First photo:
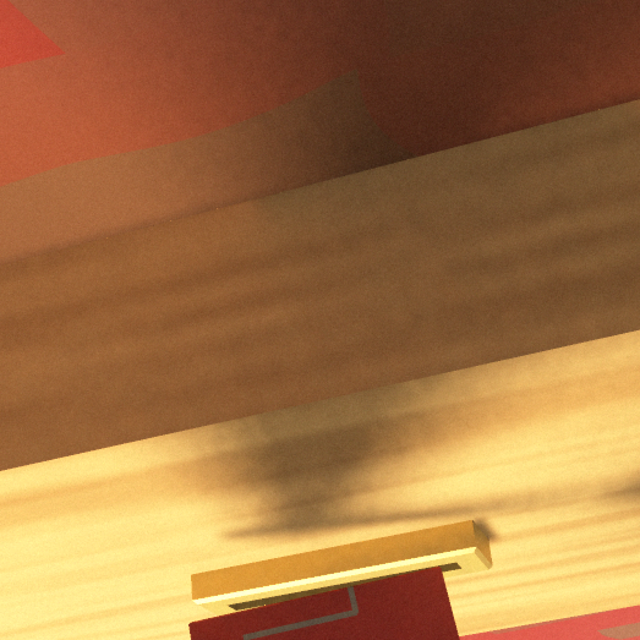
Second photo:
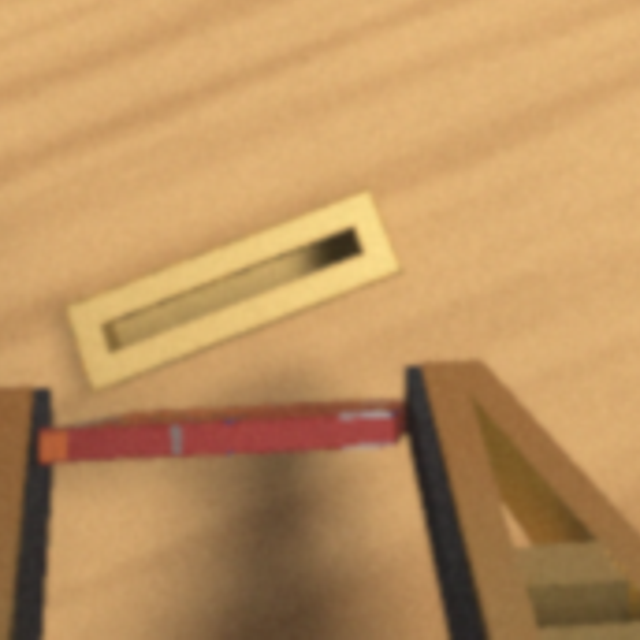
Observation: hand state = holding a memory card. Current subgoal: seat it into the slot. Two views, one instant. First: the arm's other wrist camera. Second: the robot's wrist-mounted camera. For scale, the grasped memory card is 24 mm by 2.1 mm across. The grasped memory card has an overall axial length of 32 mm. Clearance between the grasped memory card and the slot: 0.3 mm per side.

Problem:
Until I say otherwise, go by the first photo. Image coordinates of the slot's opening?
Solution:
(343, 587)
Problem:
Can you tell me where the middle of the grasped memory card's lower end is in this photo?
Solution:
(315, 596)
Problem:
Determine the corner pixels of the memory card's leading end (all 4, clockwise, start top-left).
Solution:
(188, 622), (440, 565), (439, 571), (190, 627)
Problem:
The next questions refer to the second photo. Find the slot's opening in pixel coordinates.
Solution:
(233, 288)
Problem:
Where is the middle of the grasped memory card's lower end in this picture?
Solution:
(272, 417)
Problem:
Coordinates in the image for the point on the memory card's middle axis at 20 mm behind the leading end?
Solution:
(239, 429)
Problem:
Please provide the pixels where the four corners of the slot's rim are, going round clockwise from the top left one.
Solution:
(99, 324), (354, 224), (365, 253), (109, 354)
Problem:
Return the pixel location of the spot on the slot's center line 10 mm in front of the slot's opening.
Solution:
(229, 287)
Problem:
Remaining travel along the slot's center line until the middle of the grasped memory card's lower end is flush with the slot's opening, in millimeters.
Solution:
3.4 mm
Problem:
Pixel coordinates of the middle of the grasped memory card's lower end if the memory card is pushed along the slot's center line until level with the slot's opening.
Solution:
(272, 414)
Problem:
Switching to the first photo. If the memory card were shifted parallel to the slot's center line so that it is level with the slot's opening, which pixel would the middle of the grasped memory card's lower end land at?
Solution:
(312, 560)
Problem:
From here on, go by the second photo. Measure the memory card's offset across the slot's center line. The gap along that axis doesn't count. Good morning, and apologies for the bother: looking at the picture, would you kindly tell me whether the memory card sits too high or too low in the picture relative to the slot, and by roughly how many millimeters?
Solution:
Too low, by 10.4 mm
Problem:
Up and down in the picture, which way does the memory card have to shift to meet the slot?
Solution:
Up
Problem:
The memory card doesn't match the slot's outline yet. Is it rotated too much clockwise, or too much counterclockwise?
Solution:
It's rotated too much clockwise.
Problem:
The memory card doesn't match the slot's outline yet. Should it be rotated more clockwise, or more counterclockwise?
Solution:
It should be rotated more counterclockwise.
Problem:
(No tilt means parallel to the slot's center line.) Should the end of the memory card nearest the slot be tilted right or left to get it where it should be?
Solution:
left
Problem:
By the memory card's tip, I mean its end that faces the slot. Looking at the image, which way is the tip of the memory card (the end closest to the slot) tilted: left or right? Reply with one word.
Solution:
right
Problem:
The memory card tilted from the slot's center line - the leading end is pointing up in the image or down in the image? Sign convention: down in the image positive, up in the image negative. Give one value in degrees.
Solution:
0.9
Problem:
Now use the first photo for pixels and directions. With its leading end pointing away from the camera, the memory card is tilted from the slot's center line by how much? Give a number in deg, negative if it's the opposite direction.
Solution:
-1.4
